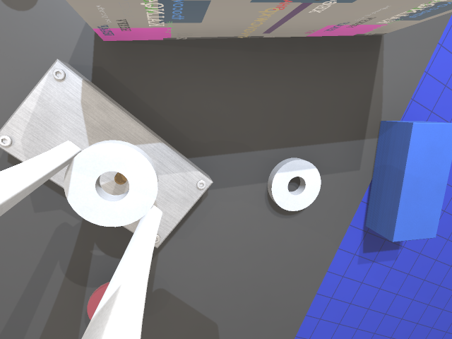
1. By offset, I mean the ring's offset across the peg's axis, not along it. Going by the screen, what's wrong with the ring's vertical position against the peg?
It's high
